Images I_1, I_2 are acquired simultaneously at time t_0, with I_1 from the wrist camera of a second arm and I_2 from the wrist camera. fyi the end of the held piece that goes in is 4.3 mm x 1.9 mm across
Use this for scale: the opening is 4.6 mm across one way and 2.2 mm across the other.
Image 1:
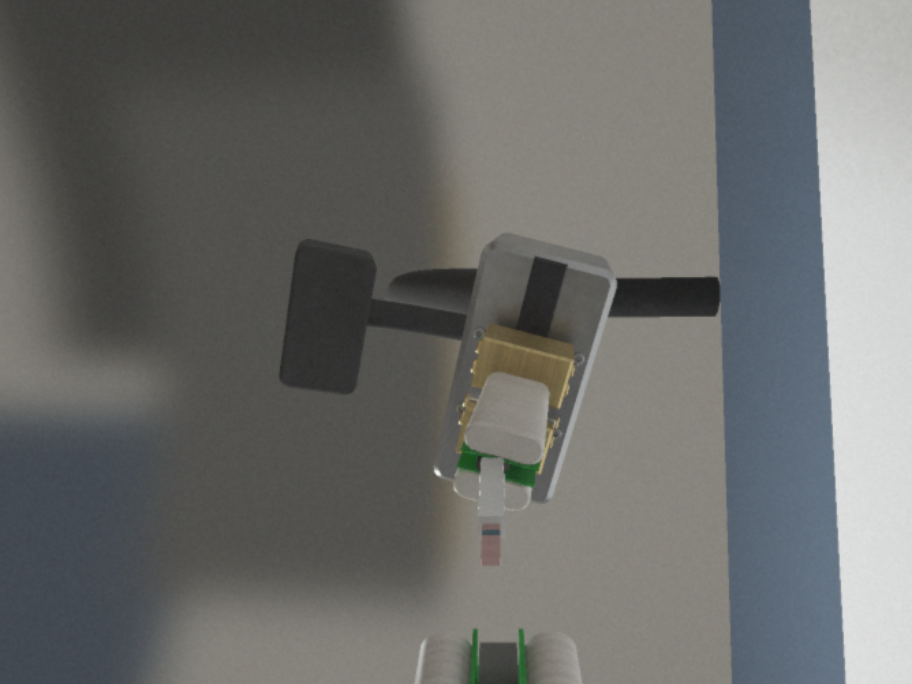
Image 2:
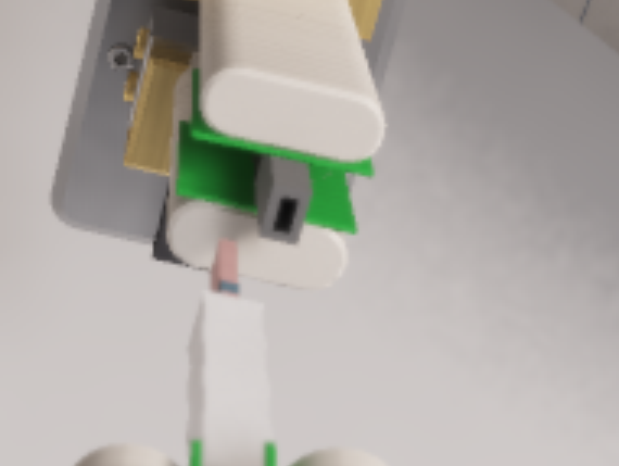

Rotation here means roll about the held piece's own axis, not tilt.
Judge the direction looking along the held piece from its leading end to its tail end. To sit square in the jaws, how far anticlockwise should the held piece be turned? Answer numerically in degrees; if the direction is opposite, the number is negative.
-14
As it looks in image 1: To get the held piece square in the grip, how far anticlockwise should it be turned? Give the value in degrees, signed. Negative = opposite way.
-14
